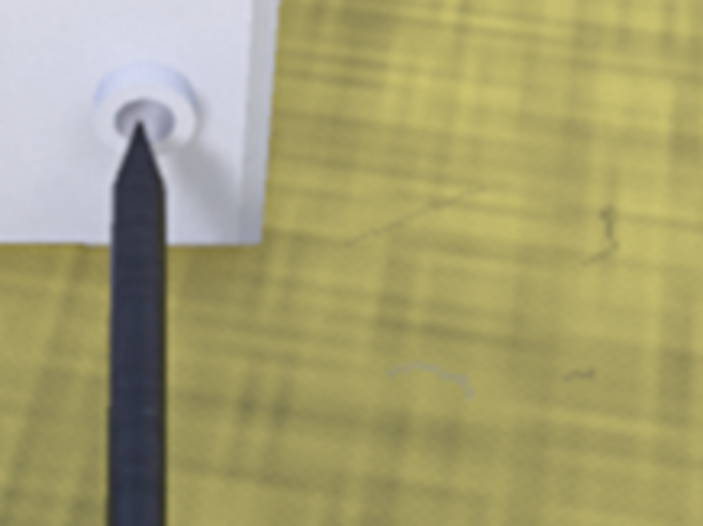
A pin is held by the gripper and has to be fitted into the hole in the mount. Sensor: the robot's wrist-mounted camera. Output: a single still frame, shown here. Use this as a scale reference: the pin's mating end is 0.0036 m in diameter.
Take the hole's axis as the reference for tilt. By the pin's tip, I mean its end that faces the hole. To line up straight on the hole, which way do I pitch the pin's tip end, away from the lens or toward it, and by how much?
Away from the lens, 8°
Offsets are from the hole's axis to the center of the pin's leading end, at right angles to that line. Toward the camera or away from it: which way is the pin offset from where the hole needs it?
Toward
